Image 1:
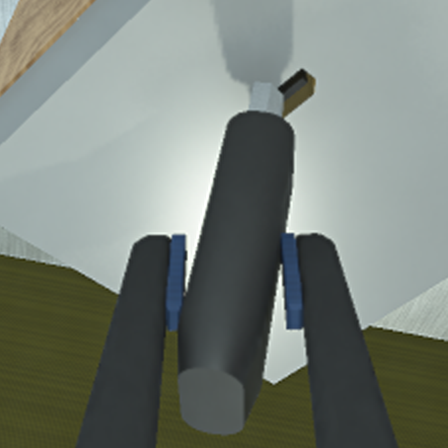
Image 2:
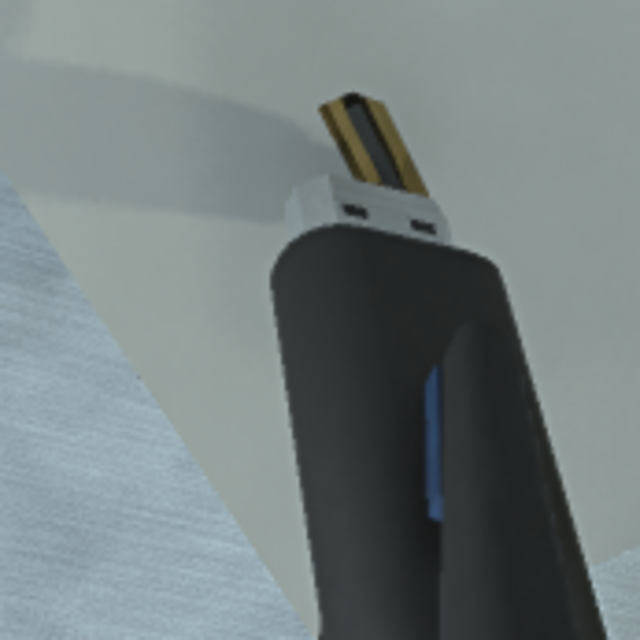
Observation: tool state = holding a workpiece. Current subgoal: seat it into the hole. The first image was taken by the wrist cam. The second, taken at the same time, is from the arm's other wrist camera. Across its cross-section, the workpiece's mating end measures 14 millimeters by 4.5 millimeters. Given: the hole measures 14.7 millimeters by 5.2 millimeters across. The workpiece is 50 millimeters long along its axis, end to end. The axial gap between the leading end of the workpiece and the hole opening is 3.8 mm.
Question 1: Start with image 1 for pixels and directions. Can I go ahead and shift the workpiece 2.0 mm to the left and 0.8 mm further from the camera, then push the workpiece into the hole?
No. That move goes the wrong way. Tilt the workpiece's back end 10° to the right and 3° nearer to the camera, pivoting on its tip. Twist it 44° clockwise, as seen from its back end. Shift the workpiece 2.0 mm to the right and 0.8 mm further from the camera. Then push it straight in.
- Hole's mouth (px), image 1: [280, 103]
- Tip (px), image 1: [268, 115]
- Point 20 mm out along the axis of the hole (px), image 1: [287, 189]
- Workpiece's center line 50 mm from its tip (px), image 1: [212, 400]
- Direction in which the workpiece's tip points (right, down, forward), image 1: [0.18, -0.66, 0.73]
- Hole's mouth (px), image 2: [379, 162]
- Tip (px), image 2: [370, 203]
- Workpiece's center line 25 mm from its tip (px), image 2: [421, 433]
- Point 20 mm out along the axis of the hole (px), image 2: [421, 295]
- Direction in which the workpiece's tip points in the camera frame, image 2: [-0.15, -0.66, 0.73]
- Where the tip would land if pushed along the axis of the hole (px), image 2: [363, 180]
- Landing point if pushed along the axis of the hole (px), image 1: [267, 100]
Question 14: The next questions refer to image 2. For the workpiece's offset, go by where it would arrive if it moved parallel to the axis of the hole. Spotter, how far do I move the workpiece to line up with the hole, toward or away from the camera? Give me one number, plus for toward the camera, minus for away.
+1.3 mm
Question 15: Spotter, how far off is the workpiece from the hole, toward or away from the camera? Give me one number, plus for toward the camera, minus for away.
-1.3 mm
